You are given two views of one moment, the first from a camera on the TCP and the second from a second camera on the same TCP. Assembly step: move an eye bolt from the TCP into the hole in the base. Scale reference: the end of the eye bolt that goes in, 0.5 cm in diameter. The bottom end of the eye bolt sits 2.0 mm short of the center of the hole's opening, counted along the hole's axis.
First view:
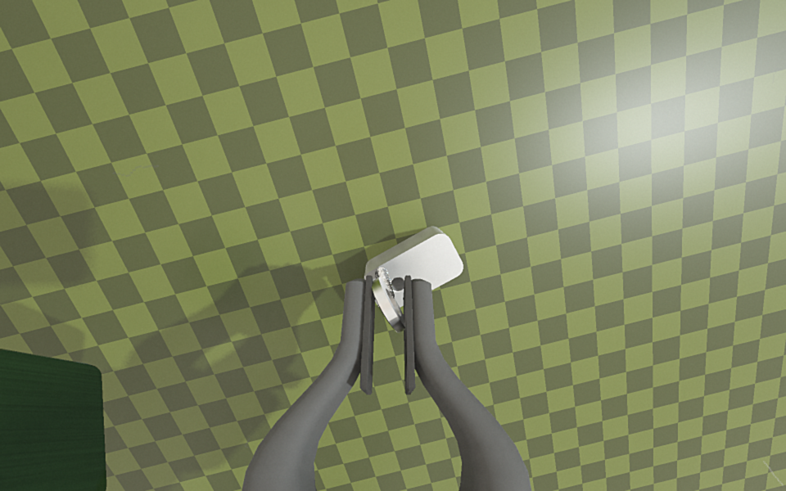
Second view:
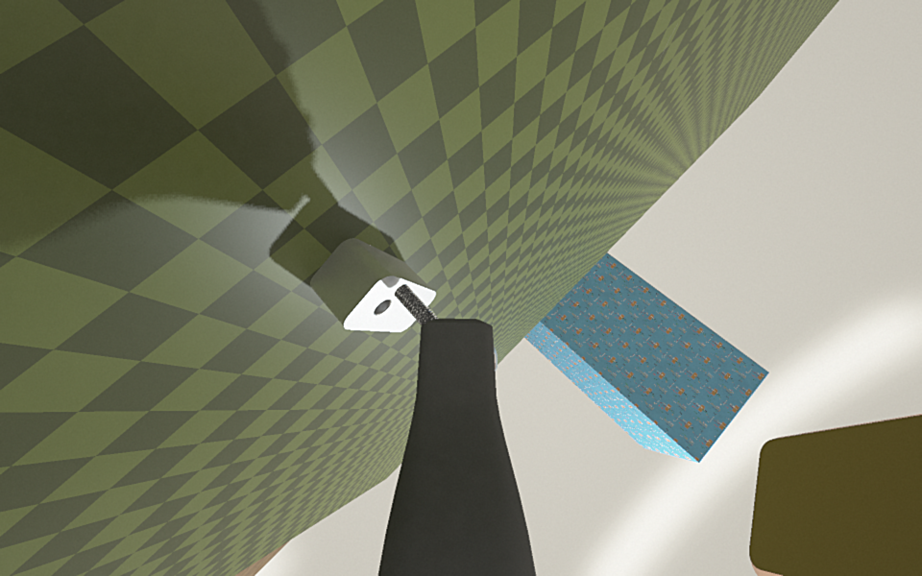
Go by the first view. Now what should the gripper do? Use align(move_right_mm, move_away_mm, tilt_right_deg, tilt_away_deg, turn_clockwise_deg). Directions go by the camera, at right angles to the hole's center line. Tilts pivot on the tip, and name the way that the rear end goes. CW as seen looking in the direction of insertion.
align(5.9, 6.3, -4, -1, 0)
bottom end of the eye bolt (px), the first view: (381, 273)
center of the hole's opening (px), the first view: (398, 284)
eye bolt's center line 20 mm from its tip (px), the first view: (386, 295)
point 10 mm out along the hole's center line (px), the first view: (399, 295)
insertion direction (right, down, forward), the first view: [-0.05, -0.24, 0.97]
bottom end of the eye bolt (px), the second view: (400, 289)
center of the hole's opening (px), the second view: (382, 307)
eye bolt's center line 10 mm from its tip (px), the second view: (423, 315)
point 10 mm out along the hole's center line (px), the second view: (404, 331)
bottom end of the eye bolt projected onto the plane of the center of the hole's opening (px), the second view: (395, 284)
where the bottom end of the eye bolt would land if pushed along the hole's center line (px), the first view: (381, 271)

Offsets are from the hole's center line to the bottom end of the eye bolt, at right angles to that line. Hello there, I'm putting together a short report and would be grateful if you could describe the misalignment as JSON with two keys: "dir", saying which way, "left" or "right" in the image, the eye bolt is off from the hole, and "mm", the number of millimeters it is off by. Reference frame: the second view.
{"dir": "right", "mm": 7.0}

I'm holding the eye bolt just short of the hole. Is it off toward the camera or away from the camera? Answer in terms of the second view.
It's off toward the camera.

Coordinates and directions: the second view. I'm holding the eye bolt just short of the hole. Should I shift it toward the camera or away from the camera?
I should shift it away from the camera.
